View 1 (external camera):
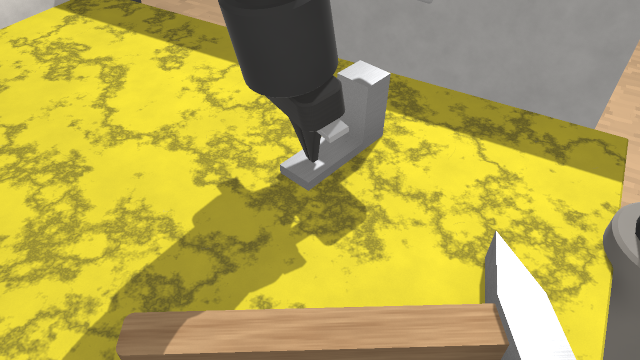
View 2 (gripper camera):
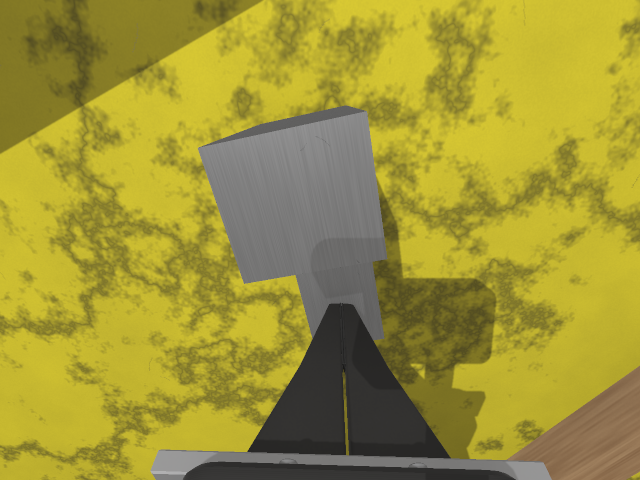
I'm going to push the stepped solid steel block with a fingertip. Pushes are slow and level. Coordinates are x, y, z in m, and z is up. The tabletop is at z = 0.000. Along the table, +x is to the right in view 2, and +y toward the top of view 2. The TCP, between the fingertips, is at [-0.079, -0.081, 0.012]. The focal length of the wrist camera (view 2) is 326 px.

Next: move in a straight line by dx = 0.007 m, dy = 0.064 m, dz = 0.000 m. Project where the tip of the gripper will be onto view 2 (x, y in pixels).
[361, 168]

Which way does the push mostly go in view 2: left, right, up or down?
up

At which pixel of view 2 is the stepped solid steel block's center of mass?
[316, 205]

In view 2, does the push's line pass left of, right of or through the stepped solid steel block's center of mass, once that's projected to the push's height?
Right of it

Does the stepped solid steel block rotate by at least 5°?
Yes
